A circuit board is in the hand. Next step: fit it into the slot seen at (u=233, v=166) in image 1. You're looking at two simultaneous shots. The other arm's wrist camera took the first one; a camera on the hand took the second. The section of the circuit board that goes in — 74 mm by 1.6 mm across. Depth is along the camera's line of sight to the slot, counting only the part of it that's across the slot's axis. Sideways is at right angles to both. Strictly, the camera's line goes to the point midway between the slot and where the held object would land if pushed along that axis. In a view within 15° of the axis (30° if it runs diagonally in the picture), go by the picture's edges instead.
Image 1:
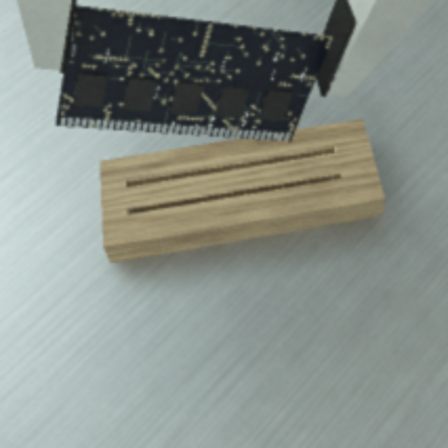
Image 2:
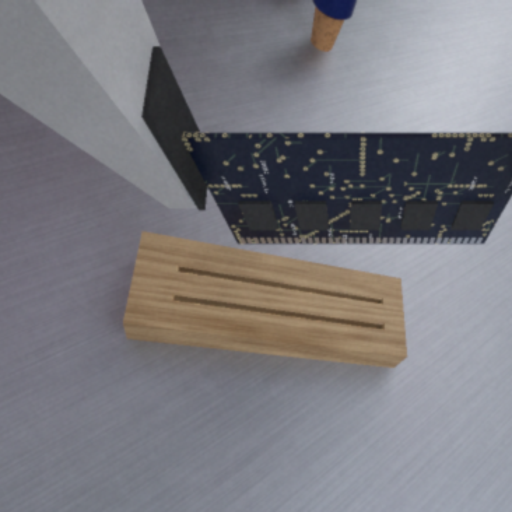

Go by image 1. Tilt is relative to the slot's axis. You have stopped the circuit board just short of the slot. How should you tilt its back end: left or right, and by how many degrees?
Left, 20°
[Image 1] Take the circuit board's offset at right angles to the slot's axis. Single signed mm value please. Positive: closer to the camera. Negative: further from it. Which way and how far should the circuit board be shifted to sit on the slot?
-7
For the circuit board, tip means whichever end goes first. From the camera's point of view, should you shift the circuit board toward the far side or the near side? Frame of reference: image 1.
The far side
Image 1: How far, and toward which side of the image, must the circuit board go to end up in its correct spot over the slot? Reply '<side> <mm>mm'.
right 15mm
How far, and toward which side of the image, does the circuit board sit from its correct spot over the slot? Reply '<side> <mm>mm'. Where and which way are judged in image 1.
left 15mm
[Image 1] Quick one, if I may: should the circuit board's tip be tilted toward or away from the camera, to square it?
Away
